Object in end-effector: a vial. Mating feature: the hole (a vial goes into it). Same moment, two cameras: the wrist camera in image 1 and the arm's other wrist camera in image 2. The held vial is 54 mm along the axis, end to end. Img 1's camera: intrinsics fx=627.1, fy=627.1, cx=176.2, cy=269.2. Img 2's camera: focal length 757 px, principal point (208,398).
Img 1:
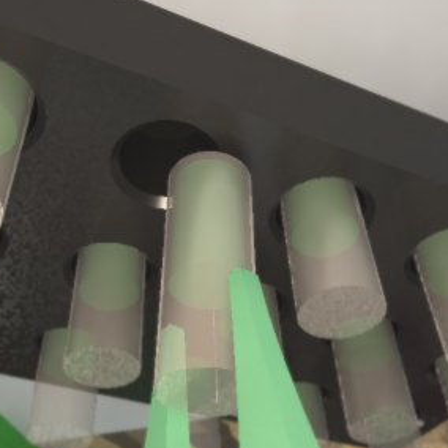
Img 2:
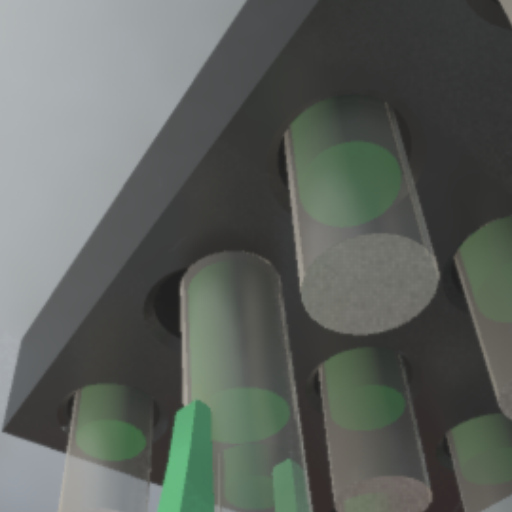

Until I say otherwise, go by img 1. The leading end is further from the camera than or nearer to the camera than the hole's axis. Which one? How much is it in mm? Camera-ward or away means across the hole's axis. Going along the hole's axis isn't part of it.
Further, 2.6 mm
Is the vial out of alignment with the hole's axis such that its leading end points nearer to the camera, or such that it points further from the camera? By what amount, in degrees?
Nearer, 3°
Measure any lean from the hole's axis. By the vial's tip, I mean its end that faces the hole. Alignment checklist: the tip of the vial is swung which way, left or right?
right
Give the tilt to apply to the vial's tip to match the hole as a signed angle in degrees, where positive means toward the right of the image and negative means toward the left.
-2°
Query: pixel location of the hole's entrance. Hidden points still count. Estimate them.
(166,167)
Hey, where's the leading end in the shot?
(209,179)
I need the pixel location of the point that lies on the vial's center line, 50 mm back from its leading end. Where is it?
(207,374)
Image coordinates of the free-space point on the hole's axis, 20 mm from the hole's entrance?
(164,230)
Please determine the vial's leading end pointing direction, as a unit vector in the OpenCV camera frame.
[0.04, -0.79, 0.61]
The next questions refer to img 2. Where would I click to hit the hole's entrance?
(208,314)
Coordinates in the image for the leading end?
(230,284)
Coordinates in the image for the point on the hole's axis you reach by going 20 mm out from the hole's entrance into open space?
(208,391)
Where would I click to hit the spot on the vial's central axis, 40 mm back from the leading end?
(245,467)
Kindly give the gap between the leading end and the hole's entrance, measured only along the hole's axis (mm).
1.6 mm
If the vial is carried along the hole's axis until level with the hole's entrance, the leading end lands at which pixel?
(230,279)
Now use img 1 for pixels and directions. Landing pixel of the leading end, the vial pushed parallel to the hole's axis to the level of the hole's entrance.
(209,175)
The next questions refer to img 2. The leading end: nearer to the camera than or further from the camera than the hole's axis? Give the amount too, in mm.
Nearer, 9.2 mm
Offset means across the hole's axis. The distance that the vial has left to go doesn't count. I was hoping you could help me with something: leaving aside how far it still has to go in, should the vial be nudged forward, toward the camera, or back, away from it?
back
